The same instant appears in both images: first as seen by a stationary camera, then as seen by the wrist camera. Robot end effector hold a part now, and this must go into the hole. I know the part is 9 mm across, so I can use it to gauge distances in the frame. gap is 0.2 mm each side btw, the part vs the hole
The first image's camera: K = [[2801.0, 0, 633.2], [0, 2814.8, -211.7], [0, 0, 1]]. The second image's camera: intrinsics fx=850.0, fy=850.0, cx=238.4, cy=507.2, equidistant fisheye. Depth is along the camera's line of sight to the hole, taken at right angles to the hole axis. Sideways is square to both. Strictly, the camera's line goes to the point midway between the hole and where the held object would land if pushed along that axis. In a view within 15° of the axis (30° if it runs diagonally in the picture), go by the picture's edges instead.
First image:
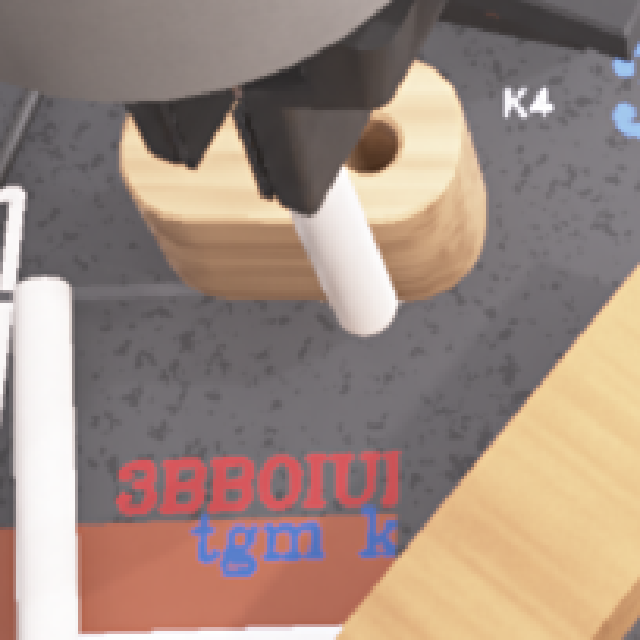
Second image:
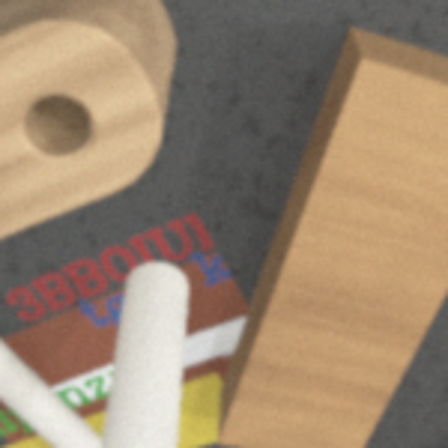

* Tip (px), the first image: (365, 305)
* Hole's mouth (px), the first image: (368, 144)
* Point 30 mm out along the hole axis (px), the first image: (334, 55)
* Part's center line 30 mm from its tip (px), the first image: (330, 223)
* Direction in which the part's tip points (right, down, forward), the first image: [0.08, 0.53, 0.85]
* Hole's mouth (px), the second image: (56, 129)
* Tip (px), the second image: (157, 287)
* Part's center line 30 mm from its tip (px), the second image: (140, 436)
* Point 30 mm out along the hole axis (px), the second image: (9, 252)
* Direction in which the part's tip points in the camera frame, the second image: [0.00, -0.78, 0.63]
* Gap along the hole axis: 4 mm
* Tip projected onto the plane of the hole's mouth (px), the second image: (159, 271)
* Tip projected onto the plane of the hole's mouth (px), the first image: (370, 316)
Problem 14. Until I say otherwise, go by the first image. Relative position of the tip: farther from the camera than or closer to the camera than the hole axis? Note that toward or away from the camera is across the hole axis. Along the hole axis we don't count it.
Closer
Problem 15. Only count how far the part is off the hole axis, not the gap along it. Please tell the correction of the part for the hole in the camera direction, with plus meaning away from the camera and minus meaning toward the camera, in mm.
+26 mm
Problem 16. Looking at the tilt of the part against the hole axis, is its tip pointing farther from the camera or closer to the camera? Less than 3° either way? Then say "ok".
ok
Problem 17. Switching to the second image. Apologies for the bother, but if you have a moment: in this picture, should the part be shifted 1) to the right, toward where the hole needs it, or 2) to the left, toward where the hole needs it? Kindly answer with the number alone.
2
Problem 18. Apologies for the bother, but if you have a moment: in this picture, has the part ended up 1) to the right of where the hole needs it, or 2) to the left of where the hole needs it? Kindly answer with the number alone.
1
